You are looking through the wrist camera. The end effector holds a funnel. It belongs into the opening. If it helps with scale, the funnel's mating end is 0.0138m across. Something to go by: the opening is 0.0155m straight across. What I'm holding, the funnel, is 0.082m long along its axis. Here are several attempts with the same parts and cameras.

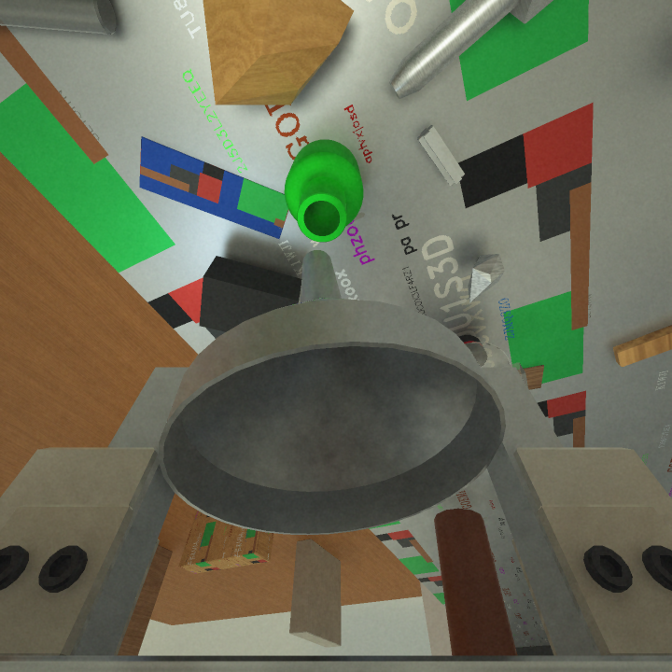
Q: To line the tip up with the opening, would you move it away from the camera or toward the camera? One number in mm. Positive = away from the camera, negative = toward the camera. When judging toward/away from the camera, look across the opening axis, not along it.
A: -8.2
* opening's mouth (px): (321, 219)
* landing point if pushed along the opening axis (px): (319, 237)
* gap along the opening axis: 24.6 mm

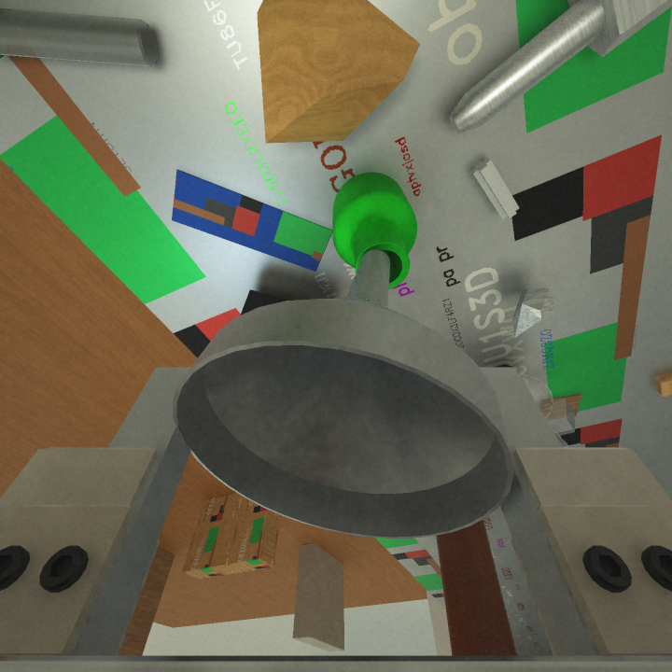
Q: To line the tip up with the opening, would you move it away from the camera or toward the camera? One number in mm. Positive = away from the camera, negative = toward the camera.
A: +4.4
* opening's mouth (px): (382, 268)
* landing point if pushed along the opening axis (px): (374, 259)
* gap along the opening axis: 2.9 mm

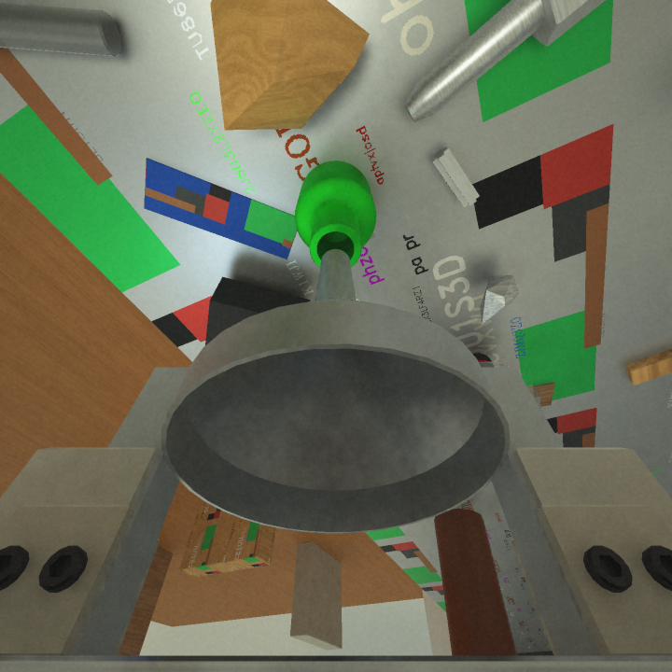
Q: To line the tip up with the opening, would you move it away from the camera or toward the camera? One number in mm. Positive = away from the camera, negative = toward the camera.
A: 0.0
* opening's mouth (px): (335, 249)
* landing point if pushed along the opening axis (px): (335, 249)
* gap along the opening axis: 11.2 mm

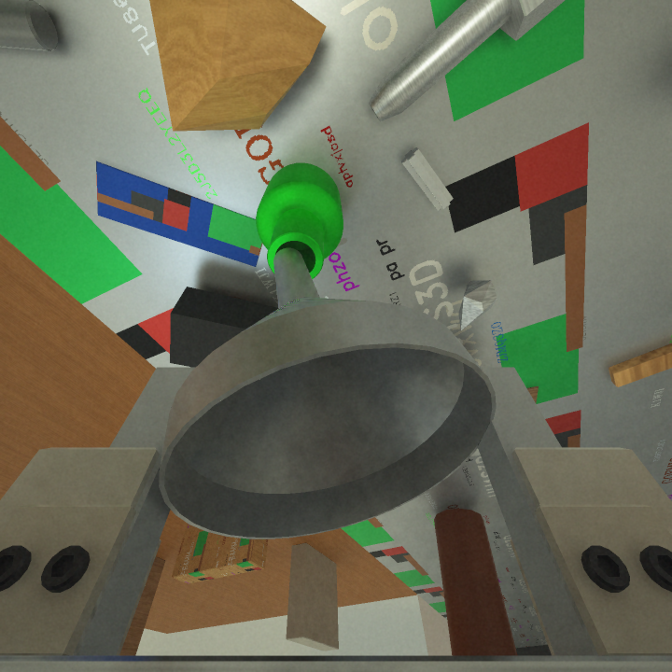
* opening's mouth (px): (295, 259)
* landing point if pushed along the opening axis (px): (288, 259)
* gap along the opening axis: 1.3 mm
